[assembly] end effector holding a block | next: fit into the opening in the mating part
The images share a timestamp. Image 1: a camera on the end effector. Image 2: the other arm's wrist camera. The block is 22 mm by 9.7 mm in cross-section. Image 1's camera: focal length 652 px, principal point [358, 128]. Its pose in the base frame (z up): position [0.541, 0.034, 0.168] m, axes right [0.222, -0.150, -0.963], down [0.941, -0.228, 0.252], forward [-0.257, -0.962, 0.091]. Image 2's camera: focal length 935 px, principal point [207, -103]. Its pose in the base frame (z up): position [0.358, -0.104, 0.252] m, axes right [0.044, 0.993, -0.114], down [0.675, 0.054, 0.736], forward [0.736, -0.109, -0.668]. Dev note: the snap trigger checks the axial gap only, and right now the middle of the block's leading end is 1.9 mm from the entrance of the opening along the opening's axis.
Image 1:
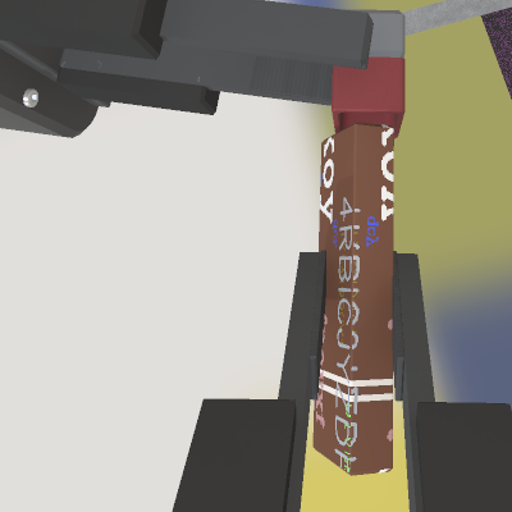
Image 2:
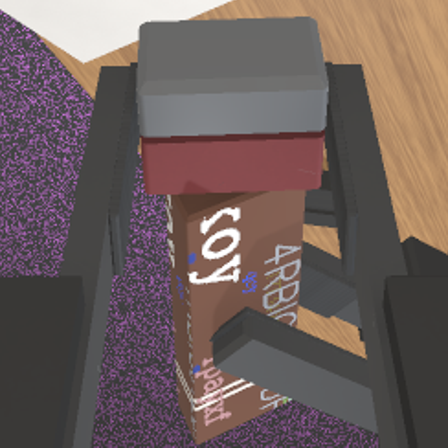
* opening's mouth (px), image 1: [367, 126]
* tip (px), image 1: [356, 132]
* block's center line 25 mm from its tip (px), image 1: [354, 240]
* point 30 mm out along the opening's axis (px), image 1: [365, 255]
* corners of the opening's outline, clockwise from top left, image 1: [337, 111], [399, 112], [392, 138], [340, 137]
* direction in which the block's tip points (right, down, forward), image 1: [0.02, -0.97, 0.23]
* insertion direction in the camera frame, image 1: [0.02, -0.97, 0.23]
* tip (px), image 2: [235, 174]
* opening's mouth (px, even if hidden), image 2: [230, 154]
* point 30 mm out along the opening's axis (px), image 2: [231, 265]
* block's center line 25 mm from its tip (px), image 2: [235, 267]
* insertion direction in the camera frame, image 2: [-0.02, -0.83, -0.56]
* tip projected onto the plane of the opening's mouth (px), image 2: [235, 167]
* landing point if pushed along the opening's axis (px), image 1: [356, 125]
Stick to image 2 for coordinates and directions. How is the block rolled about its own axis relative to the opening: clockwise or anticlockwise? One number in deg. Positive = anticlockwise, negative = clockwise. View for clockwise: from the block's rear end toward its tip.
-23
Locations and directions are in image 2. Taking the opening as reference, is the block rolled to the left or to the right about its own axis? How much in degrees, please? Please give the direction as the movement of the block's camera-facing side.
23 deg right
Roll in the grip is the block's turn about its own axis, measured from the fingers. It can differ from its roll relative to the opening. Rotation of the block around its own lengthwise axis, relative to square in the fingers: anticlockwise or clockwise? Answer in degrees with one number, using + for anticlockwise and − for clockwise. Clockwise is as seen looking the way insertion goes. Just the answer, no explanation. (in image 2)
-23
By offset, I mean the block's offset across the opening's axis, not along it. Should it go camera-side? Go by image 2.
No.
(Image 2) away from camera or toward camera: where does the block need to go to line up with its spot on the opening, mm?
away from camera, 3 mm
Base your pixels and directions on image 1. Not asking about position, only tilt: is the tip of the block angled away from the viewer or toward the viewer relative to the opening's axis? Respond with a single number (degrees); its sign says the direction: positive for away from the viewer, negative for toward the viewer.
0
